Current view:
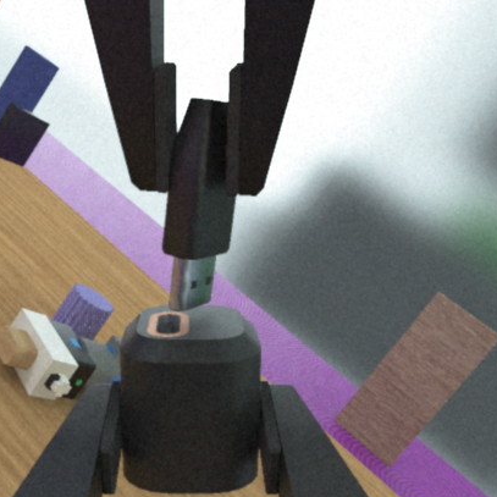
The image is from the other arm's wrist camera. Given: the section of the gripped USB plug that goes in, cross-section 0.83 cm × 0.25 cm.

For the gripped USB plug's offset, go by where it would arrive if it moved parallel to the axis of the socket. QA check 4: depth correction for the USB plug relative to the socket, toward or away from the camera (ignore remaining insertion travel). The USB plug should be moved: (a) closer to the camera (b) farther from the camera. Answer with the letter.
a
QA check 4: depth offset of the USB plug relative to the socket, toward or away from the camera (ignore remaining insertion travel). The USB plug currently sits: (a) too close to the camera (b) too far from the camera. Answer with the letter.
b
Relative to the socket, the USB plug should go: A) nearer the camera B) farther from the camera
A
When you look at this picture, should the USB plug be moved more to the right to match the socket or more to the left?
left
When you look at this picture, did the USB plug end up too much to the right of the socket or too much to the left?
right
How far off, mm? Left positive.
-2.7 mm
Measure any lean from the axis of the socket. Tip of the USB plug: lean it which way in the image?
Right
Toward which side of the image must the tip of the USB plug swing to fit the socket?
Right
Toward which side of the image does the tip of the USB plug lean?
Left
